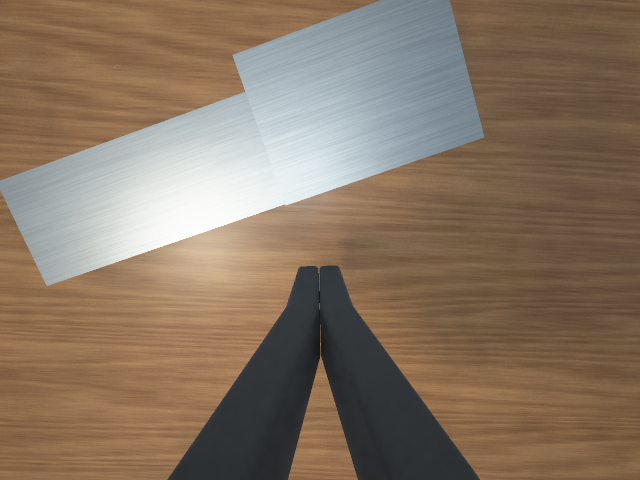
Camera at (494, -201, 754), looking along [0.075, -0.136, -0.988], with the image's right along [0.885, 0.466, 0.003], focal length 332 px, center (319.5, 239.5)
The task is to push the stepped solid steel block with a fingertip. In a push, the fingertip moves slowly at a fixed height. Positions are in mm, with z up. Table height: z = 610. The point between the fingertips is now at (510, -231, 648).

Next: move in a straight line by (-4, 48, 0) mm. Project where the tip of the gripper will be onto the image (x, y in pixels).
(379, 154)

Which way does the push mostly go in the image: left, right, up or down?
up

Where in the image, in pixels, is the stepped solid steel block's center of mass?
(275, 144)

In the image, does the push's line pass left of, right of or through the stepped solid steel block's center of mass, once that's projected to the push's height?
Right of it

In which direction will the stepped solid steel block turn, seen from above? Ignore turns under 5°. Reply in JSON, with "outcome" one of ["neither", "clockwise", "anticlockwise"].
{"outcome": "anticlockwise"}
